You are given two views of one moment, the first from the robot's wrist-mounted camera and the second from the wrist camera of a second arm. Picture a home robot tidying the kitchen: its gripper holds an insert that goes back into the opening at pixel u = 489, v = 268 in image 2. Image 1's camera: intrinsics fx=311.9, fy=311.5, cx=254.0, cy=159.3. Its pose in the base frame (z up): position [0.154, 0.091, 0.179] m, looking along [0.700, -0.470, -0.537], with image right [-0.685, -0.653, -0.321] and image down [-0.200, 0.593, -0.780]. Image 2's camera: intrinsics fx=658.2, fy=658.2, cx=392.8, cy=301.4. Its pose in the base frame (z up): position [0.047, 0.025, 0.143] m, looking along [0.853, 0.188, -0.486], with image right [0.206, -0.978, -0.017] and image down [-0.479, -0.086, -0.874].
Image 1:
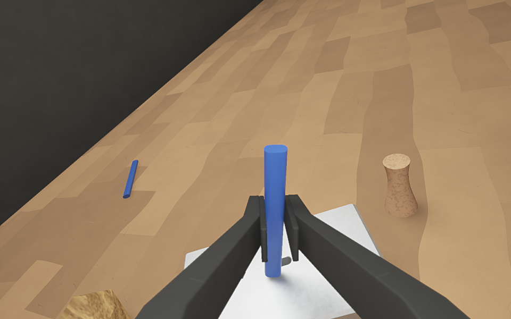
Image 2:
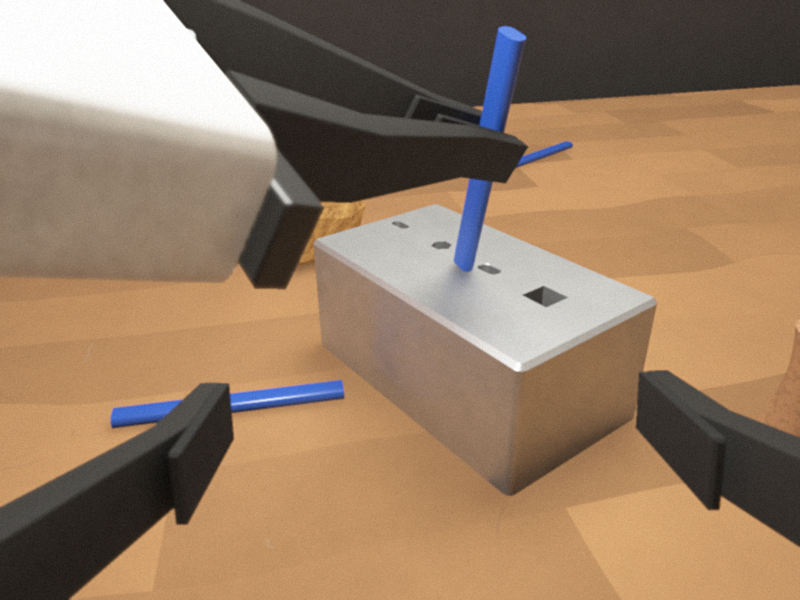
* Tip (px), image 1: [272, 273]
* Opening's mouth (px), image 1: [283, 261]
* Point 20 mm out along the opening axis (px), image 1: [272, 236]
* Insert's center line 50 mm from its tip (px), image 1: [274, 204]
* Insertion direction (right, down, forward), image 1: [0.32, 0.78, 0.54]
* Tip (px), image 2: [463, 263]
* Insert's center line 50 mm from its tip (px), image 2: [491, 132]
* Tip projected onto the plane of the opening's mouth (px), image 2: [463, 267]
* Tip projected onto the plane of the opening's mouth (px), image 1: [273, 274]
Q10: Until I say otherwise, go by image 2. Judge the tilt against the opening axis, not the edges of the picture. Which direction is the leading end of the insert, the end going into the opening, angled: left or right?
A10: left
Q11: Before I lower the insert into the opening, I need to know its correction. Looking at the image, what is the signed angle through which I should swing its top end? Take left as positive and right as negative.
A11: 7.6°
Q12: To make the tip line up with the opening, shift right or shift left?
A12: Right
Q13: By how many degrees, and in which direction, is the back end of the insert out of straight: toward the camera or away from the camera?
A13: 16.2°, toward the camera
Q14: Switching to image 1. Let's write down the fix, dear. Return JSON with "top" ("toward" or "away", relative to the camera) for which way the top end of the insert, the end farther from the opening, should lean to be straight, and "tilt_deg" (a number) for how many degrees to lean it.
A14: {"top": "away", "tilt_deg": 9.5}
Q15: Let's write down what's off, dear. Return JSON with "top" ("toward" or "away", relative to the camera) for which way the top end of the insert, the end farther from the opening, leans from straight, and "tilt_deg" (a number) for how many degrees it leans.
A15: {"top": "toward", "tilt_deg": 9.5}
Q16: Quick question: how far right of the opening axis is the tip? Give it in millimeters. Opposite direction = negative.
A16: -7
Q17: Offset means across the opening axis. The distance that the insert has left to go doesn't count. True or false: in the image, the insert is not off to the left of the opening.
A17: False
